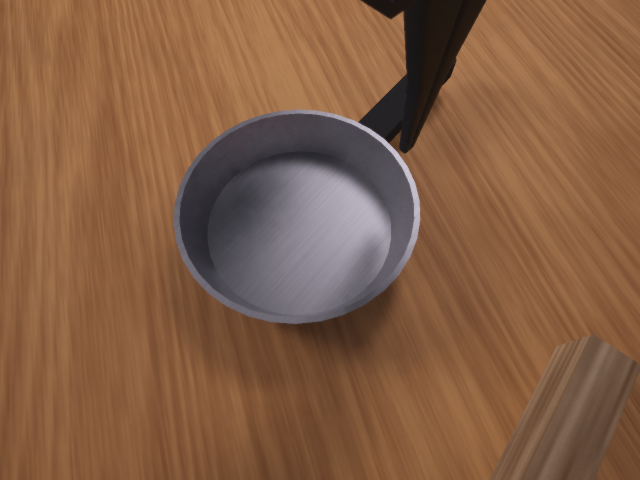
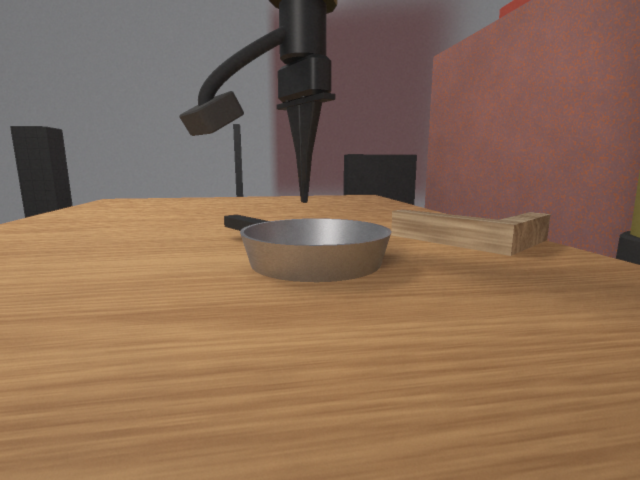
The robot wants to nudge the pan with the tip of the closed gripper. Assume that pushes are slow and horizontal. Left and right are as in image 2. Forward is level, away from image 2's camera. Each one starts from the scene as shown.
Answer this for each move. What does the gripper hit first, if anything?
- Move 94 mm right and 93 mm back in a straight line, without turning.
Nothing
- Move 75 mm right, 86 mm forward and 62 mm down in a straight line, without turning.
The table
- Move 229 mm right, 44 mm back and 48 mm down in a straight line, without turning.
The L-shaped wooden block
